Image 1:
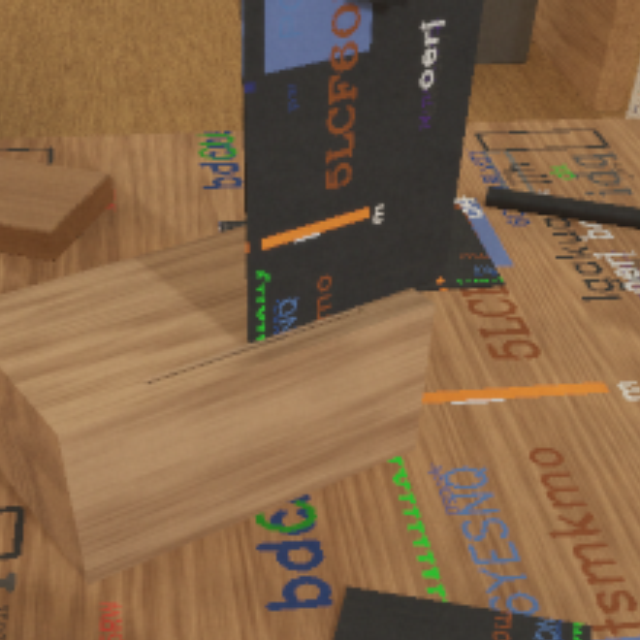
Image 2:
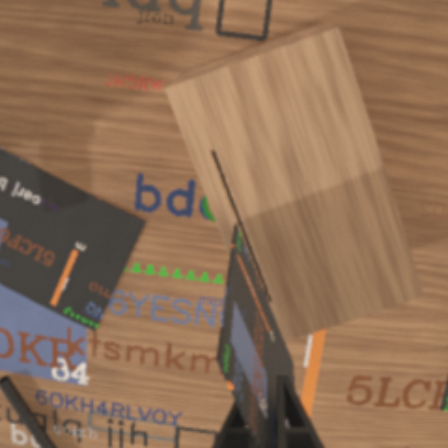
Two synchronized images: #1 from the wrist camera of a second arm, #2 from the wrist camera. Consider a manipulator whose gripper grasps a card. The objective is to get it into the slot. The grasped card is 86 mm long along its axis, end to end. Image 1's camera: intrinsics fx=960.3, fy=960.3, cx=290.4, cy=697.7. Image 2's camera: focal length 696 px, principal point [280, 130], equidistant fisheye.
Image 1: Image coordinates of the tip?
[351, 308]
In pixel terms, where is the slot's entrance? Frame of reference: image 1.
[258, 343]
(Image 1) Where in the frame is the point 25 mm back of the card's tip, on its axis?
[358, 191]
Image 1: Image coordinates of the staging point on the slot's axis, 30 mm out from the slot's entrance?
[256, 199]
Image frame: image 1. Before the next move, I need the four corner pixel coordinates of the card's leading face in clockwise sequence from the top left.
[253, 340], [438, 277], [440, 278], [255, 342]
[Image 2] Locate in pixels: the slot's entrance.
[242, 229]
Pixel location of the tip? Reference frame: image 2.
[264, 296]
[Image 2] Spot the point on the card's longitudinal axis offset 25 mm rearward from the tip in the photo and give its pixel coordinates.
[264, 331]
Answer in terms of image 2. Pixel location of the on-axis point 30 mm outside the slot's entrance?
[239, 264]
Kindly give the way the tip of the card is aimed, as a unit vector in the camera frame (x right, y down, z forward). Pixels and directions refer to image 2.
[-0.02, -0.19, 0.98]
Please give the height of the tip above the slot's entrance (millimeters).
2
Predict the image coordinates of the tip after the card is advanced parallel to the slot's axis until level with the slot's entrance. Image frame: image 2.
[264, 294]
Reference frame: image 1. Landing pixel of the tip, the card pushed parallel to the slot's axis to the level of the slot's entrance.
[350, 315]
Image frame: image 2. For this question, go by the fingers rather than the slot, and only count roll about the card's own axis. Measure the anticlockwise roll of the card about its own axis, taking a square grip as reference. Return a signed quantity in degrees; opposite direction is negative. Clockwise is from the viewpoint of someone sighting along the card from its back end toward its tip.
+20
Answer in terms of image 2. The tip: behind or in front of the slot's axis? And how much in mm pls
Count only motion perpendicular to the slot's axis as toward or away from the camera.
22 mm behind
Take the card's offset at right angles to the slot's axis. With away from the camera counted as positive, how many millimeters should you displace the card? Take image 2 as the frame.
-22 mm
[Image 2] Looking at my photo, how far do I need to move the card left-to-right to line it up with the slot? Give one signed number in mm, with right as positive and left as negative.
-8 mm
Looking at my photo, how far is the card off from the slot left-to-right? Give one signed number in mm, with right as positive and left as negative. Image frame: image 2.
+8 mm
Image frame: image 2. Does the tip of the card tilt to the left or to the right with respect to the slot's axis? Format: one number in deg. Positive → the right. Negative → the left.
0
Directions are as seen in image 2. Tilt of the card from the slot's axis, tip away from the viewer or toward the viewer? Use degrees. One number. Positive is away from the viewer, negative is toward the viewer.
0
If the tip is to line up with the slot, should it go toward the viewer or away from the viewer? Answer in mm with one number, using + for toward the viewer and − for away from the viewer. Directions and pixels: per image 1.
+13
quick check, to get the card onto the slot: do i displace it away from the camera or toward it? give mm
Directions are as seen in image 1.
toward the camera, 13 mm
